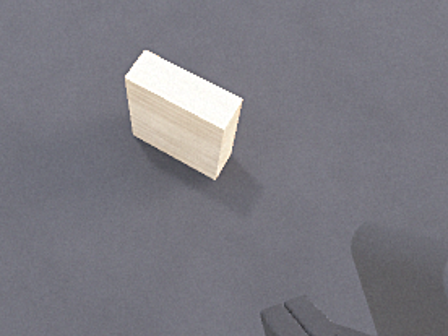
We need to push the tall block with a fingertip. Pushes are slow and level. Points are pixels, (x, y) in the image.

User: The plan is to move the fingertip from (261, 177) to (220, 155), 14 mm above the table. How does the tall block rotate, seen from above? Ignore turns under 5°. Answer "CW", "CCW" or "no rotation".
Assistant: no rotation
